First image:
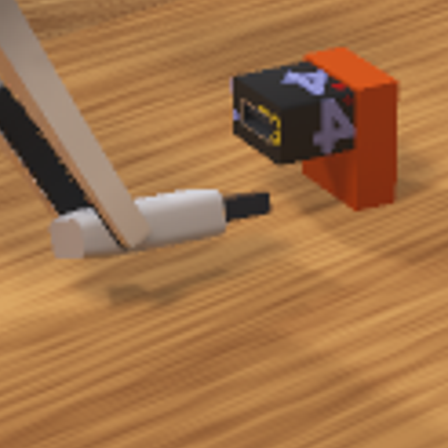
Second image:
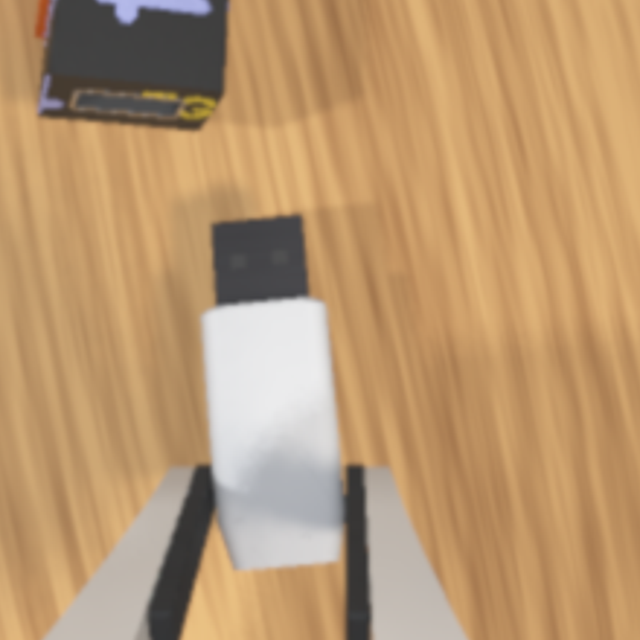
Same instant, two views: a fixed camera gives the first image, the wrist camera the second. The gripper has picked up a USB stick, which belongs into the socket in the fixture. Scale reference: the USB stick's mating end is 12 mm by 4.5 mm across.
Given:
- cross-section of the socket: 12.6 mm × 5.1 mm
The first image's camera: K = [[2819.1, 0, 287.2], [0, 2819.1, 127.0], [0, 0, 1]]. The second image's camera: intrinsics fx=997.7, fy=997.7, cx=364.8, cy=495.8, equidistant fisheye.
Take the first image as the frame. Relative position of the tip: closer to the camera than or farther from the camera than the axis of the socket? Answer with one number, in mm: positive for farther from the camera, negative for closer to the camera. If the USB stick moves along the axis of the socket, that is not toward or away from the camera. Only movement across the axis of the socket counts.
-13.3
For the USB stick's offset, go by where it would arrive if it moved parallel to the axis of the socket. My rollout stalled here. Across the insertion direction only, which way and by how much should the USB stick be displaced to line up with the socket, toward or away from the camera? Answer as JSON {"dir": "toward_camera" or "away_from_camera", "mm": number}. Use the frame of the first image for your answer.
{"dir": "away_from_camera", "mm": 13.3}
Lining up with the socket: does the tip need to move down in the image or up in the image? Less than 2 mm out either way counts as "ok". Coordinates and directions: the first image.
up
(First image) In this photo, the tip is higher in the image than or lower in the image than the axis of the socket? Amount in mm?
lower, 16.6 mm
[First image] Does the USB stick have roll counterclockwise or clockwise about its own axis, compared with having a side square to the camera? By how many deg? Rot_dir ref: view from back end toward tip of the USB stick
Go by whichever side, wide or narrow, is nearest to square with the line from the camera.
Hard to tell from this view: somewhere between 19.0° clockwise and 11.0° counterclockwise. A closer look or another angle would help.
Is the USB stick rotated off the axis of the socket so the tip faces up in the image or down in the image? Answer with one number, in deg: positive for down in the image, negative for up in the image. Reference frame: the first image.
1.9
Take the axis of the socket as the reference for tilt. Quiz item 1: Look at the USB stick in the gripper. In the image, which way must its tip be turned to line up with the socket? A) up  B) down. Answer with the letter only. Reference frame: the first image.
A
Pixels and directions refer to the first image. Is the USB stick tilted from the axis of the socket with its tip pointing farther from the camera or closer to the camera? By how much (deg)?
farther, 5.8°
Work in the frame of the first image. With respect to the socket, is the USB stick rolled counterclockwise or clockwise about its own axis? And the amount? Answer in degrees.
counterclockwise, 21.6°
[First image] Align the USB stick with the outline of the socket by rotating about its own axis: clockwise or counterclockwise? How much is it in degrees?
clockwise, 21.6°
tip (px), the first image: (255, 202)
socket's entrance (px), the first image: (256, 120)
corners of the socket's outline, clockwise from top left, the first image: (241, 99), (270, 120), (270, 142), (241, 121)
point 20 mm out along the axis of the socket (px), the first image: (172, 139)
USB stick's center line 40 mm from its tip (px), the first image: (86, 235)
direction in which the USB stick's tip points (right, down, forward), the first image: [0.83, -0.15, 0.55]
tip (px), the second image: (257, 222)
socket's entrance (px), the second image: (127, 104)
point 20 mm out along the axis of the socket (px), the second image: (118, 263)
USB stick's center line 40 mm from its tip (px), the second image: (283, 529)
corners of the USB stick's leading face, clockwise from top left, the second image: (209, 222), (302, 212), (303, 223), (214, 233)
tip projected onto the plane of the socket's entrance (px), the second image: (259, 145)
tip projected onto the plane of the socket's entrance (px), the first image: (301, 191)
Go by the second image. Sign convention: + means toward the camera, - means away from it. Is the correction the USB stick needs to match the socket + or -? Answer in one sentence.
The correction is +.
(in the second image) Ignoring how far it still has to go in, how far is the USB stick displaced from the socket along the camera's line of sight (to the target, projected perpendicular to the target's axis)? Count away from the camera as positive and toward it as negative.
+12.8 mm
